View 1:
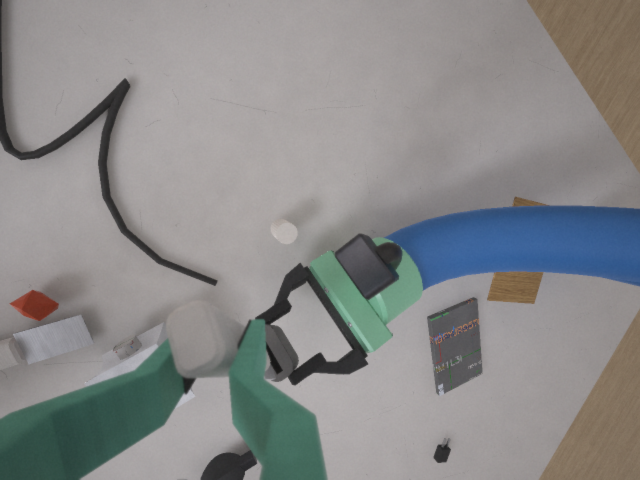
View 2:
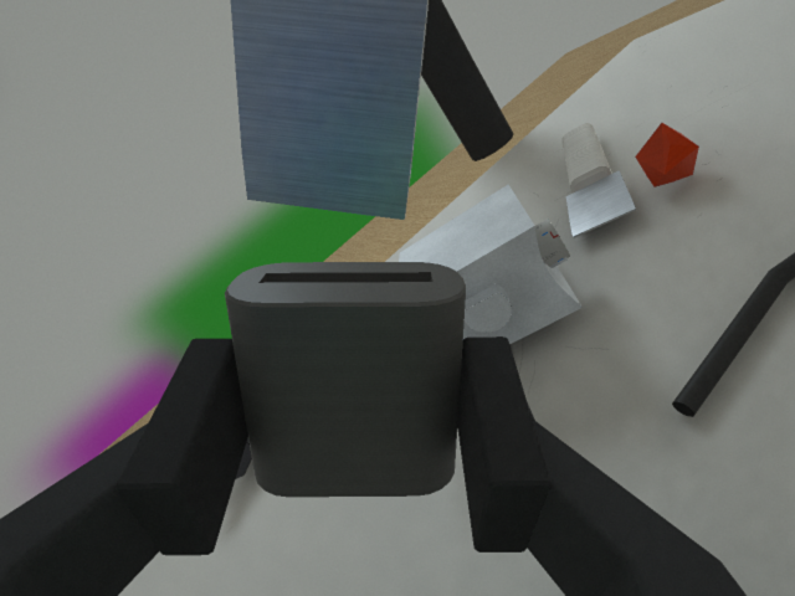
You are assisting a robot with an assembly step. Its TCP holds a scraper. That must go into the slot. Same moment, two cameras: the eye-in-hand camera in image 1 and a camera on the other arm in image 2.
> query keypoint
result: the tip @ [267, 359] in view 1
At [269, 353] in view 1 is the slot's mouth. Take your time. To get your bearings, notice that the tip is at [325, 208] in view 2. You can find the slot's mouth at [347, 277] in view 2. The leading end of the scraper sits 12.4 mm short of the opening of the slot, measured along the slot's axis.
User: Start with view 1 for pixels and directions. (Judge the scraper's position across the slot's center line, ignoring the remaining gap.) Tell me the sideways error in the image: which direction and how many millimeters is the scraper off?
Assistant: Right, 1.7 mm

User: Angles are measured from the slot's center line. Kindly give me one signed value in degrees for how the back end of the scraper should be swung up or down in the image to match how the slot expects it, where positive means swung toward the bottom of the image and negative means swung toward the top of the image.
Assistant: +7°

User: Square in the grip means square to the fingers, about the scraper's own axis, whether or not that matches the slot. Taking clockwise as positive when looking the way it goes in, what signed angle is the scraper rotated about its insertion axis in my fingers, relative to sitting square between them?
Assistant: -26°

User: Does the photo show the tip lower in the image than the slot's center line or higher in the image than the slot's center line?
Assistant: lower

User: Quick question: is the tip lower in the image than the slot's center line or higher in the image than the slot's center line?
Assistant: lower

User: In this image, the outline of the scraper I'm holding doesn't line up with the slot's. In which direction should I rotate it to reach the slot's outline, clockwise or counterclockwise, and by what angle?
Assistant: Counterclockwise, 8°.

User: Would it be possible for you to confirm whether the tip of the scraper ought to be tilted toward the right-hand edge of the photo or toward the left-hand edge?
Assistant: It ought to be tilted toward the right-hand edge.

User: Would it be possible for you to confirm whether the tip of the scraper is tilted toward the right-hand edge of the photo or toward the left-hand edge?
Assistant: It is tilted toward the left-hand edge.
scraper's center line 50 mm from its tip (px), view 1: [252, 354]
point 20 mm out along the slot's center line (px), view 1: [263, 355]
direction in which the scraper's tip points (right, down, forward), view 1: [0.00, 0.42, 0.91]
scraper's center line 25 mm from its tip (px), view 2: [327, 40]
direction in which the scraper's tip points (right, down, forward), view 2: [-0.09, 0.87, 0.48]
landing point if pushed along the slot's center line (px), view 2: [330, 277]
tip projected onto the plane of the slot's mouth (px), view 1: [271, 357]
